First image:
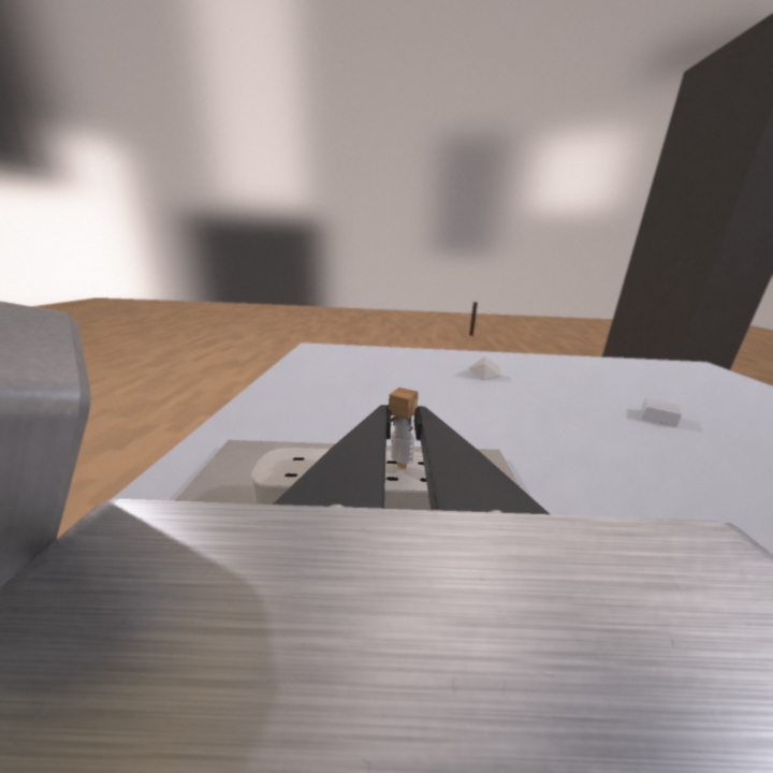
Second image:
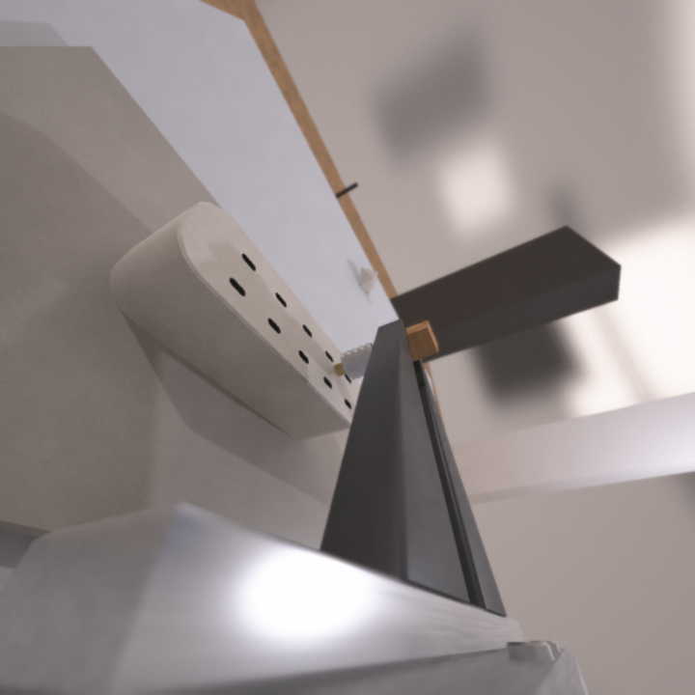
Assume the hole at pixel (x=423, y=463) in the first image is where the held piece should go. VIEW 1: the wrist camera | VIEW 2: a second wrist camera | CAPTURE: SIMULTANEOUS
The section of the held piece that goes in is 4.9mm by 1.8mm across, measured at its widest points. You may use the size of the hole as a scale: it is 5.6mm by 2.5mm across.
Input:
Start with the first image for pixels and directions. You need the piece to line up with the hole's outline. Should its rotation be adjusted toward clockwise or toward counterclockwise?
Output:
It should be adjusted toward counterclockwise.

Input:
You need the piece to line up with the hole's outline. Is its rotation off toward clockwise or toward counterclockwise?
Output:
It's off toward clockwise.

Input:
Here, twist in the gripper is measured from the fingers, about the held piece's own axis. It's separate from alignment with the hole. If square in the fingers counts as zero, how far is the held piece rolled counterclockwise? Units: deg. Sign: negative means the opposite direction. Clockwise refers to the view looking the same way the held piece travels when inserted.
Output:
-29.4

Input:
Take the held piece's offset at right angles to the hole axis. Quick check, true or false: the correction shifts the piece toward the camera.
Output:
False

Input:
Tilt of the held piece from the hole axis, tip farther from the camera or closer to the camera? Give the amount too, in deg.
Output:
Farther, 1.1°

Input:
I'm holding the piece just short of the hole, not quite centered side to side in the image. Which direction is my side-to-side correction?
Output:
Rightward.
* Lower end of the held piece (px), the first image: (401, 466)
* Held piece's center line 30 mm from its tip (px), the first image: (403, 408)
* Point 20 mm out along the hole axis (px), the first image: (426, 426)
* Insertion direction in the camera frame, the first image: [-0.03, 0.93, 0.38]
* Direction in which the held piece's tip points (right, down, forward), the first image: [0.00, 0.92, 0.39]
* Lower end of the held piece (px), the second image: (336, 370)
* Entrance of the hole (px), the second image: (348, 378)
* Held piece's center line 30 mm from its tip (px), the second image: (411, 343)
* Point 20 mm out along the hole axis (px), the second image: (393, 363)
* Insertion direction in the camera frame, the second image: [-0.88, 0.33, 0.34]
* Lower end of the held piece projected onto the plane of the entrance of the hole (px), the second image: (334, 371)
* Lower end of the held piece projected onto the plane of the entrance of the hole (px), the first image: (401, 467)
